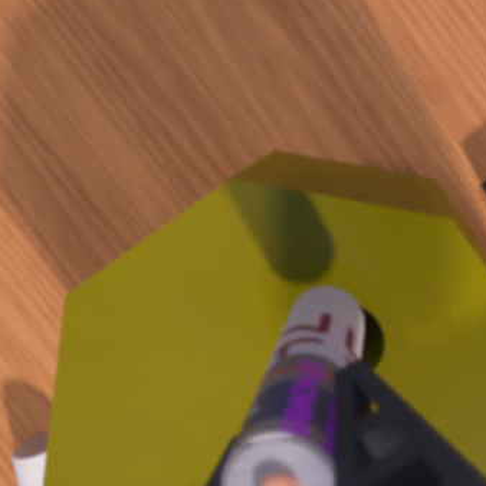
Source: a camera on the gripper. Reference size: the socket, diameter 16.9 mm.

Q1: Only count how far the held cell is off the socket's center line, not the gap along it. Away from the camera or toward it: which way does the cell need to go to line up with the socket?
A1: away
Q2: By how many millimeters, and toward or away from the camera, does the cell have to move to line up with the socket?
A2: 6.7 mm away from the camera.
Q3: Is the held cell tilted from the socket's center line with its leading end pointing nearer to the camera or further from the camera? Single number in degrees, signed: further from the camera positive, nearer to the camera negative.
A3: -0.3
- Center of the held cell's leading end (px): x=327, y=321
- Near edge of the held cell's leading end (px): x=334, y=286
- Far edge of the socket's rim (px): x=335, y=379
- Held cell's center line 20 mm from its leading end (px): x=314, y=370
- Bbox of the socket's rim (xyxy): [303, 302, 384, 380]
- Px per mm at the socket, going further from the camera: 4.6
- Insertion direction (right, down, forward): [0.11, -0.11, 0.99]
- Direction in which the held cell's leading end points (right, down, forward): [0.11, -0.11, 0.99]
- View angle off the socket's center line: 24.0 degrees
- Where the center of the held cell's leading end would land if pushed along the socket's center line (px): x=331, y=306
